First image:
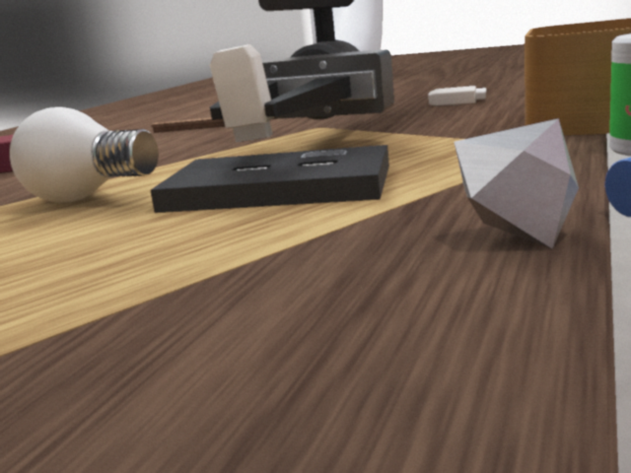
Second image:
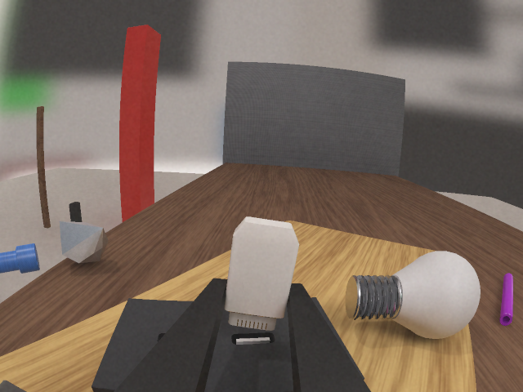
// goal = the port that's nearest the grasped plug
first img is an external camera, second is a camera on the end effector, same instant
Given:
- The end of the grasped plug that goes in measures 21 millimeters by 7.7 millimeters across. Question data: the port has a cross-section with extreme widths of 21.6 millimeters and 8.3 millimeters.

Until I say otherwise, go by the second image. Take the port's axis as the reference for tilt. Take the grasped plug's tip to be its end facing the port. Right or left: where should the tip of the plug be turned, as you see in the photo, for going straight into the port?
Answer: right

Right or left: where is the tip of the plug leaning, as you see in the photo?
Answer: left

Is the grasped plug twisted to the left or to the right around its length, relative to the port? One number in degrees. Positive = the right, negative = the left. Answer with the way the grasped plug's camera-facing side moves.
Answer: -10

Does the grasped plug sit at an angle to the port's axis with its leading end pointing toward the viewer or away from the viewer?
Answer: toward

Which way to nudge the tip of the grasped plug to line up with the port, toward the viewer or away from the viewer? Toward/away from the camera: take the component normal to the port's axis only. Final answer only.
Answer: away
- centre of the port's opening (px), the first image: x=251, y=167
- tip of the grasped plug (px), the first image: x=254, y=138
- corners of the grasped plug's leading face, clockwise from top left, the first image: x=234, y=142, x=240, y=139, x=274, y=134, x=268, y=137
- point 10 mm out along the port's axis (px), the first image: x=249, y=149
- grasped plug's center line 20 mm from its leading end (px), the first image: x=245, y=102
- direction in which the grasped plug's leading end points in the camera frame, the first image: [0.21, 0.92, 0.32]
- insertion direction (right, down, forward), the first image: [0.11, 0.94, 0.31]
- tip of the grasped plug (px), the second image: x=251, y=323
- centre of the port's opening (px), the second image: x=253, y=338
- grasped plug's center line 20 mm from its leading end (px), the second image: x=258, y=286
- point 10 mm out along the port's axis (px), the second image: x=254, y=323
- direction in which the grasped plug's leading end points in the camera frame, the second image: [-0.15, 0.97, 0.18]
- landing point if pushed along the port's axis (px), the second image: x=250, y=346
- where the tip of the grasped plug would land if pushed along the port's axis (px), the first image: x=257, y=164
